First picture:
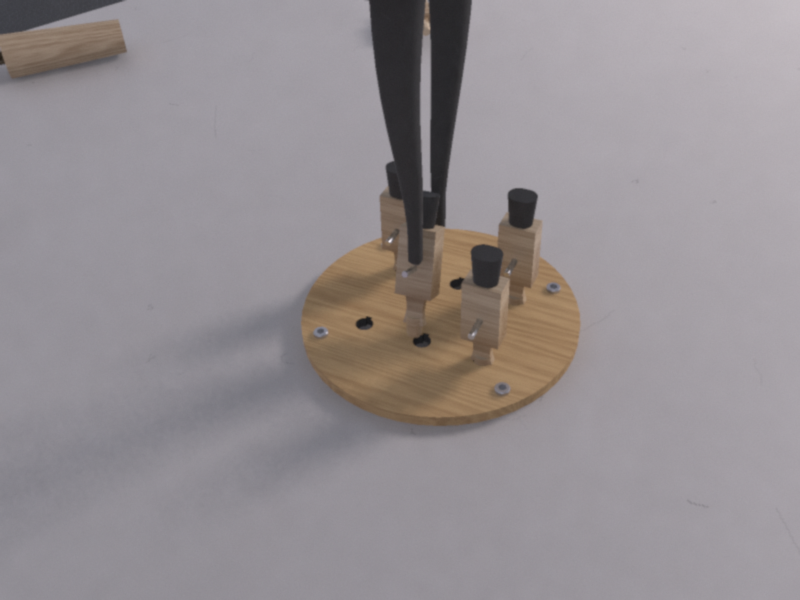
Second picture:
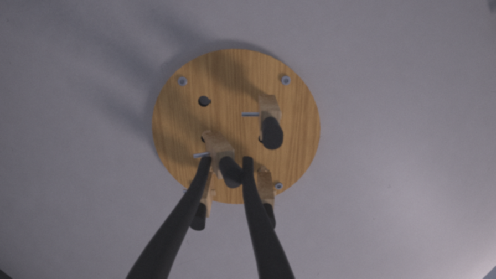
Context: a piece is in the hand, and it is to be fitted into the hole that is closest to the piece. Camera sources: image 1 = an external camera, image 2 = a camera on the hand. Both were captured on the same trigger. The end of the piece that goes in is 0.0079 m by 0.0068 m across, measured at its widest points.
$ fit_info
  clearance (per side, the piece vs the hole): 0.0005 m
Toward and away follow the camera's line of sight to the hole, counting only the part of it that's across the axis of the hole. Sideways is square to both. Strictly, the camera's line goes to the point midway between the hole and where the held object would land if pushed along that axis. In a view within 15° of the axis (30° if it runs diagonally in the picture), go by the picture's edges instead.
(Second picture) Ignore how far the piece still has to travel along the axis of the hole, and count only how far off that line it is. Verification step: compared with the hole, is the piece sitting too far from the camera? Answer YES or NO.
NO
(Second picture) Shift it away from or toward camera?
Away
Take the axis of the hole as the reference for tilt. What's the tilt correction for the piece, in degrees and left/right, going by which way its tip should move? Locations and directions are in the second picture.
18° right
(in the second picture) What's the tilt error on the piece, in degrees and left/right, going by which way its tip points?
18° left
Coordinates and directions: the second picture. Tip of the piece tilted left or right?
Left
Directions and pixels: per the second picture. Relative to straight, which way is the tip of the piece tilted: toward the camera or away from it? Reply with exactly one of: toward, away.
away
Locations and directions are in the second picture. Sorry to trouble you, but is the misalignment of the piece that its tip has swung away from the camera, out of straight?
Yes
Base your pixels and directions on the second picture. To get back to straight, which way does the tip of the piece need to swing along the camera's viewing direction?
Toward the camera
